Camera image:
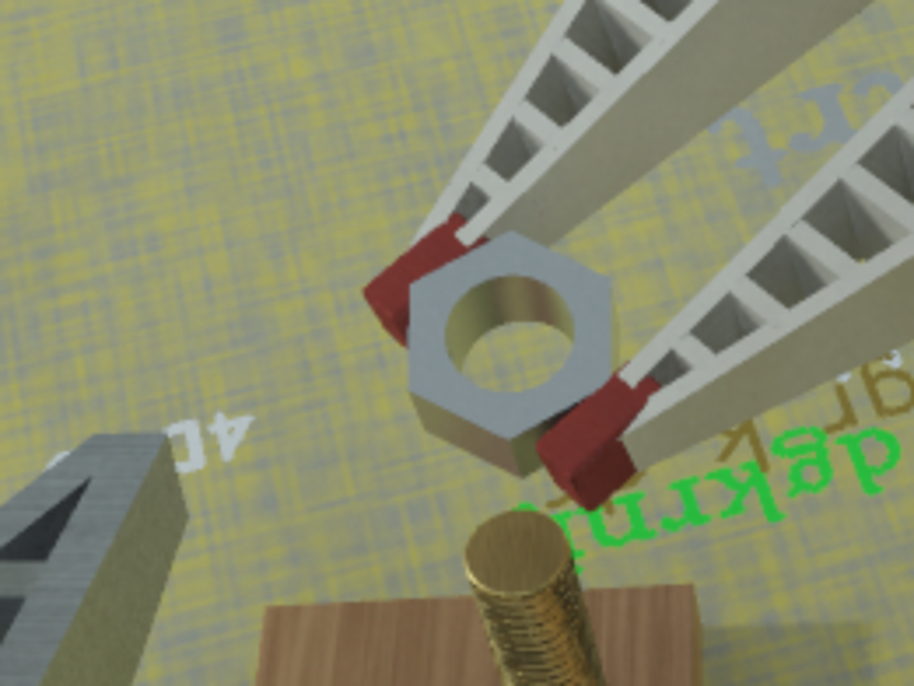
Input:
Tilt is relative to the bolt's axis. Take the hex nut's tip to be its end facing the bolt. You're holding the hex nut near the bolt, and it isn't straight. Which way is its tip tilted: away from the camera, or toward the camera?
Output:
away
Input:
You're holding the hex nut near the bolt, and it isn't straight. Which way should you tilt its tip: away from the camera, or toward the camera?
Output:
toward
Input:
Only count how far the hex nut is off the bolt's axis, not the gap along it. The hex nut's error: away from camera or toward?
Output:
Away from the camera.
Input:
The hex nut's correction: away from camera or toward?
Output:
Toward the camera.
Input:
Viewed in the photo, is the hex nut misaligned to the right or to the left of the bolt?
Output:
Right
